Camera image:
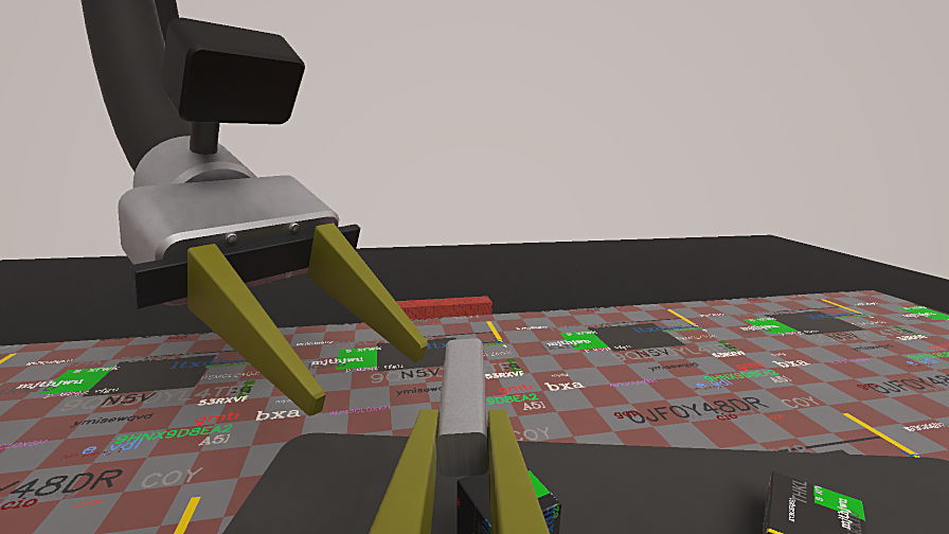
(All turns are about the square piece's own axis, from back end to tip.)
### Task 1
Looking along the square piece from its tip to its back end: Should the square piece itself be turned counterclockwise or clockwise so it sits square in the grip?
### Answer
Counterclockwise
